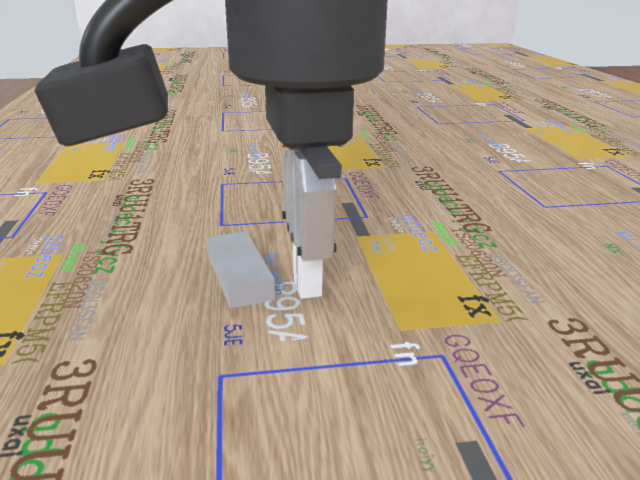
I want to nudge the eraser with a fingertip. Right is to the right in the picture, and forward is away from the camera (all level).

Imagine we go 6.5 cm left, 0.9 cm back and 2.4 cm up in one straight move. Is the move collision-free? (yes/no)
no
